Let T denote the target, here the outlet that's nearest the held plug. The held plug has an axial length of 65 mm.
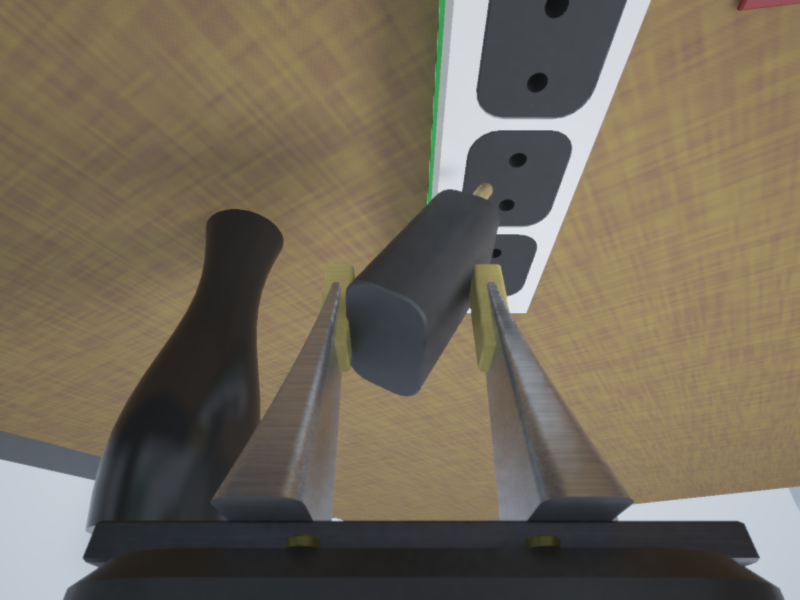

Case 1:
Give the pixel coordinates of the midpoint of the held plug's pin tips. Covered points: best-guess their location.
(481, 215)

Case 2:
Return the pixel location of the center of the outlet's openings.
(511, 184)

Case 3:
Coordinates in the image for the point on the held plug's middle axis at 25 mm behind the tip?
(451, 255)

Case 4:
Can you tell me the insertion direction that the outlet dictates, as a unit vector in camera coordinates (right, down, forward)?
[0.00, -0.81, 0.59]

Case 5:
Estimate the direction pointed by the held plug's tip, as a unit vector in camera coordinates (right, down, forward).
[0.46, -0.57, 0.68]

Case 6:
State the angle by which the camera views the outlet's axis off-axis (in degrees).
42

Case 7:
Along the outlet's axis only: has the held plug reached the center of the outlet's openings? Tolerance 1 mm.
No

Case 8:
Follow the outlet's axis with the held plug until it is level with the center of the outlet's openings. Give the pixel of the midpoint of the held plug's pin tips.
(477, 189)

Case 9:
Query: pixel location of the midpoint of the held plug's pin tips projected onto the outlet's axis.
(517, 210)

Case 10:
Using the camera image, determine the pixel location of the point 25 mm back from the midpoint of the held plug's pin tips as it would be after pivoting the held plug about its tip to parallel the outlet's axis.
(490, 276)

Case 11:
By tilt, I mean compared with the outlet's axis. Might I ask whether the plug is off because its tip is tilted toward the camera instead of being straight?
No

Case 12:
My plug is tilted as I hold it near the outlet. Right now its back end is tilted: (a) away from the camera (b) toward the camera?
b

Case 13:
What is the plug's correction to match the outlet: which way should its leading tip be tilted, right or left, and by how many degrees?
Left, 22 degrees

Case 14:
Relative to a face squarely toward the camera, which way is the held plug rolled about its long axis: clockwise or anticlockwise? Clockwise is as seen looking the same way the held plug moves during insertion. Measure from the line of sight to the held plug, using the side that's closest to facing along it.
Anticlockwise

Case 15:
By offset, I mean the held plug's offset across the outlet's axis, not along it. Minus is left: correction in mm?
11.4 mm

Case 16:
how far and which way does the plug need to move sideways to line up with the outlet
11.4 mm right

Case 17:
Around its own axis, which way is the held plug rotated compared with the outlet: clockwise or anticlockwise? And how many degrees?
0 degrees

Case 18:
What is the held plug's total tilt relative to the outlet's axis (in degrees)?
31
